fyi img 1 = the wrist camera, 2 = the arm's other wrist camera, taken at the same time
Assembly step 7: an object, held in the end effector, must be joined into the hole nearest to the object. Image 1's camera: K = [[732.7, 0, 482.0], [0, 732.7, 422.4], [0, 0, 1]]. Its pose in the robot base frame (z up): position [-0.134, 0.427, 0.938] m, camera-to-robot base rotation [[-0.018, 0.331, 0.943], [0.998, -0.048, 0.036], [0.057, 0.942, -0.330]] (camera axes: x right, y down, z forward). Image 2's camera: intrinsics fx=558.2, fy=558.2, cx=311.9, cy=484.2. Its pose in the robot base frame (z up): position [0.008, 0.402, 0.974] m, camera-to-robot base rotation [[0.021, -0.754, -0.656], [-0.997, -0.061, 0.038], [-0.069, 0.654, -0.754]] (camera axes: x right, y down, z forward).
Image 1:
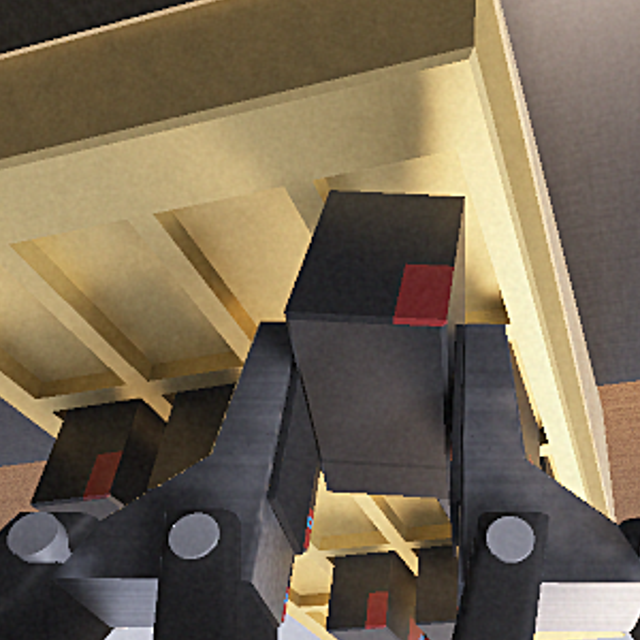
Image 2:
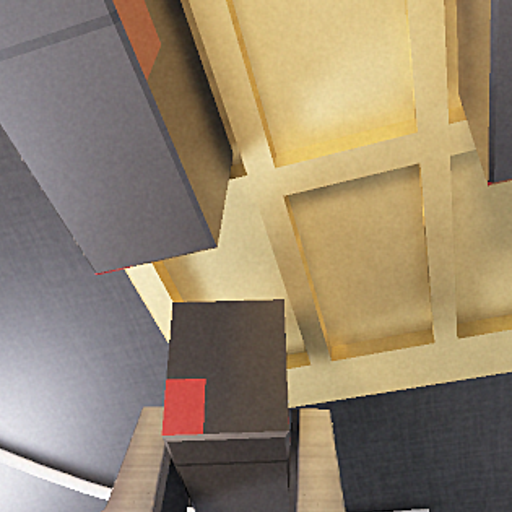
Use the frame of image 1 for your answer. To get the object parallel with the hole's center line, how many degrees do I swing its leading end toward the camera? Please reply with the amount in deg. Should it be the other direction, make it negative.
7.0
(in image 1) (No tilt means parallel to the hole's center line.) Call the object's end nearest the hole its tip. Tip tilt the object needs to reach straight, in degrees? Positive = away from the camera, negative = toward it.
-7.0°
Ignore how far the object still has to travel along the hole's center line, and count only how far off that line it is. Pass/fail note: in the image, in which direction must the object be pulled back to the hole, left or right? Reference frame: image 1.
Right
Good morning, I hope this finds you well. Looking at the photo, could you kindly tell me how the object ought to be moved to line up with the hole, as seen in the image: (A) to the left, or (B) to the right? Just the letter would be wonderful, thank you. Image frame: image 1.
B
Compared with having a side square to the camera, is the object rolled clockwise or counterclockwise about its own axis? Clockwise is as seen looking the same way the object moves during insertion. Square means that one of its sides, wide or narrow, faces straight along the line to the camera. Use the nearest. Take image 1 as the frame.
Counterclockwise
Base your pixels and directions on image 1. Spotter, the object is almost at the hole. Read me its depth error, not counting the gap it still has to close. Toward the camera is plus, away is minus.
+3.8 mm
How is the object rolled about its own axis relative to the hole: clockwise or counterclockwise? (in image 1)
Clockwise
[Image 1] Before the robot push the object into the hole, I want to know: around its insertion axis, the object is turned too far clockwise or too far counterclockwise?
Too far clockwise
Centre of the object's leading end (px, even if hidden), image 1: [405, 290]
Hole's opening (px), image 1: [422, 259]
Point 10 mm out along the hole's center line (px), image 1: [418, 306]
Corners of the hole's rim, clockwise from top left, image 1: [311, 180], [456, 149], [511, 323], [396, 341]
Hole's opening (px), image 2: [233, 306]
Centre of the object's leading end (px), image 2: [239, 363]
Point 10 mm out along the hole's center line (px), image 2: [228, 343]
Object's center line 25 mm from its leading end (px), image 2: [238, 487]
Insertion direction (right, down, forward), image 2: [0.01, -0.83, 0.56]
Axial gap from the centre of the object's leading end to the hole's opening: 10.6 mm
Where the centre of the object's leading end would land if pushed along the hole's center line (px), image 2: [243, 323]
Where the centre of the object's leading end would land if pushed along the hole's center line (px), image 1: [410, 239]
